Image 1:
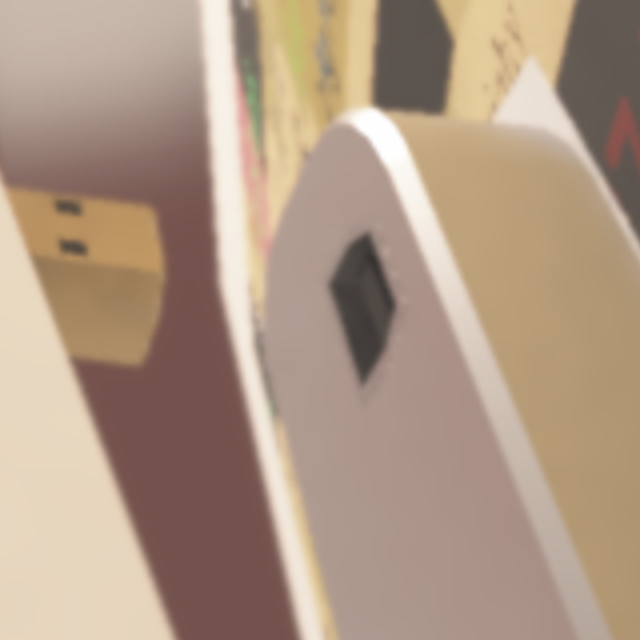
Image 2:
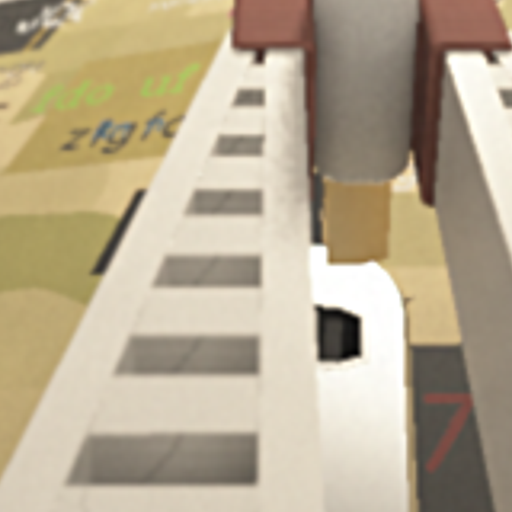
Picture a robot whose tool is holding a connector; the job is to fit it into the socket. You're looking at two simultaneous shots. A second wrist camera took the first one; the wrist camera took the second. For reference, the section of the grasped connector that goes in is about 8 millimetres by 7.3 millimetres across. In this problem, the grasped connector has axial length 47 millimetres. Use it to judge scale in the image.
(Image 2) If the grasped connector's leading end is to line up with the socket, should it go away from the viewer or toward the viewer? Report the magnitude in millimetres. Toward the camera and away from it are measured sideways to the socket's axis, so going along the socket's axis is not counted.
Away, 1.5 mm
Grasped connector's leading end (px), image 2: (354, 242)
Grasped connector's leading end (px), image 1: (146, 278)
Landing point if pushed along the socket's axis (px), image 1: (382, 300)
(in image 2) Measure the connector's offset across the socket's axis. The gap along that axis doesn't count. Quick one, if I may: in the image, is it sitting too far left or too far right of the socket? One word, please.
right
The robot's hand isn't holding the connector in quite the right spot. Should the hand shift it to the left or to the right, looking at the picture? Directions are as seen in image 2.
It should shift it to the left.
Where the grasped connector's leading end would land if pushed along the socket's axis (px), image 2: (350, 346)
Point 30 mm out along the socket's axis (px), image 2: (339, 129)
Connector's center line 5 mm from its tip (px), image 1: (70, 268)
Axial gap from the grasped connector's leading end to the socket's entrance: 15.6 mm
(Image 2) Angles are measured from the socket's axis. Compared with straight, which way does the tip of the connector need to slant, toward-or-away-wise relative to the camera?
Away from the camera
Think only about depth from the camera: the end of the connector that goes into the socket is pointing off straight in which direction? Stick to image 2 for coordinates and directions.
Toward the camera
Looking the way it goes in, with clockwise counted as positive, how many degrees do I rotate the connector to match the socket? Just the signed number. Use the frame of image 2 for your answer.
+6
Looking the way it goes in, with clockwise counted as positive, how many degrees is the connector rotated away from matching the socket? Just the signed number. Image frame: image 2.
-6
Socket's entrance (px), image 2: (332, 333)
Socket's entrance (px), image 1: (363, 301)
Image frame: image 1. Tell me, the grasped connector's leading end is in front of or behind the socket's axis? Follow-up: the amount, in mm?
In front, 2.7 mm
